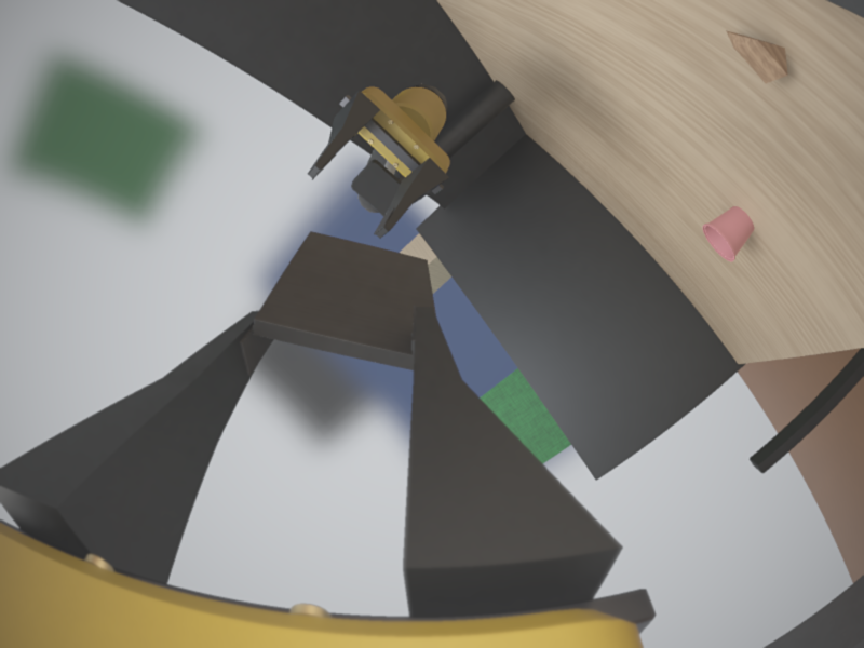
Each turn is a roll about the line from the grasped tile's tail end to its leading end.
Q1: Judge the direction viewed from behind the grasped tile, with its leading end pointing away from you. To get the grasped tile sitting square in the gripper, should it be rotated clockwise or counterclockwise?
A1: Counterclockwise

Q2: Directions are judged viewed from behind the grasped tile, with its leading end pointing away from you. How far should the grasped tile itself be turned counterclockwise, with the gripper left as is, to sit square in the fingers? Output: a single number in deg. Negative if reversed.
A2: 17.8
